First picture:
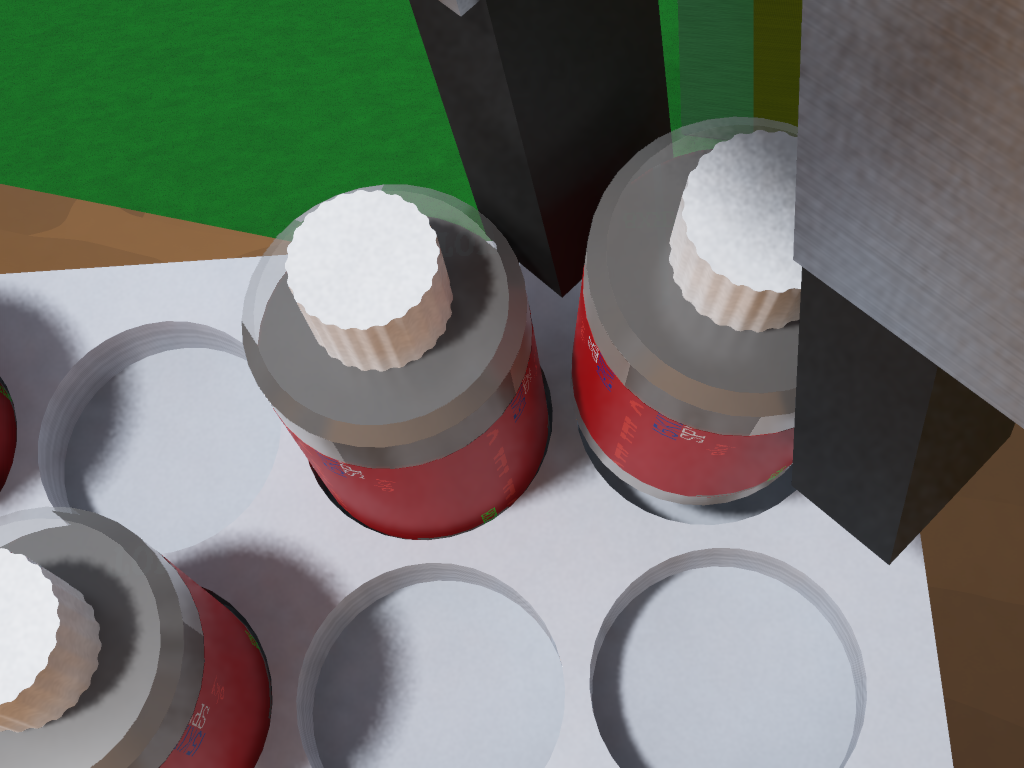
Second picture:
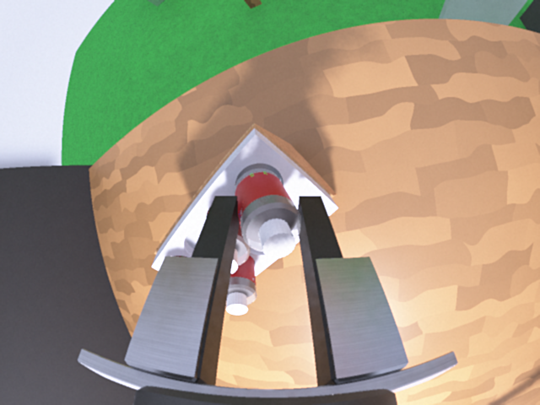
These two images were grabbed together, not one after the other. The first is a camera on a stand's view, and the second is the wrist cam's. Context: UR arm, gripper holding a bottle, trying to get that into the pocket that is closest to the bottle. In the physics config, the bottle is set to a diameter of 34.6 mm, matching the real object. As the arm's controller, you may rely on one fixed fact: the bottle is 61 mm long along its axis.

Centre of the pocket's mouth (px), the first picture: [702, 401]
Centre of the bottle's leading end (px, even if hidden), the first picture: [693, 386]
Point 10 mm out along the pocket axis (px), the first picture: [705, 375]
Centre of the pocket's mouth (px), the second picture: [259, 185]
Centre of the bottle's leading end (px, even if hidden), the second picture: [257, 189]
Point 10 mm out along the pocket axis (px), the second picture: [260, 192]
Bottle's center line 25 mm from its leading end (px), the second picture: [264, 207]
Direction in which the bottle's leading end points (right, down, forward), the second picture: [-0.23, -0.56, 0.79]
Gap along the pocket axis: 4.3 mm
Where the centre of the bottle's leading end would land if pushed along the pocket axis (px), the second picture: [257, 186]
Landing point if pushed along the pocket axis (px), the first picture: [692, 397]

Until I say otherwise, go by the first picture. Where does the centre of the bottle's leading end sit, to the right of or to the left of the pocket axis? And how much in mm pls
1.5 mm left

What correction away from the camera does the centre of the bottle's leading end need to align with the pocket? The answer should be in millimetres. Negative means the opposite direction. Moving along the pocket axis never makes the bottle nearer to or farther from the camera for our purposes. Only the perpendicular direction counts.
-0.5

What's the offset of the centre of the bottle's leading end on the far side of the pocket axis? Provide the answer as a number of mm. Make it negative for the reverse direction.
0.5

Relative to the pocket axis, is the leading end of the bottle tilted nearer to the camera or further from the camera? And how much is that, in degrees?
4 deg further

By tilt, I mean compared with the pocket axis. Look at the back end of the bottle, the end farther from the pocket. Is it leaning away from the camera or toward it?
Toward it

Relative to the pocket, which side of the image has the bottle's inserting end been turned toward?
Left

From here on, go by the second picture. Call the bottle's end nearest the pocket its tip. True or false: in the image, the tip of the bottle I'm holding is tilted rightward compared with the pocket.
False

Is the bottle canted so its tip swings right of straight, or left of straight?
Left
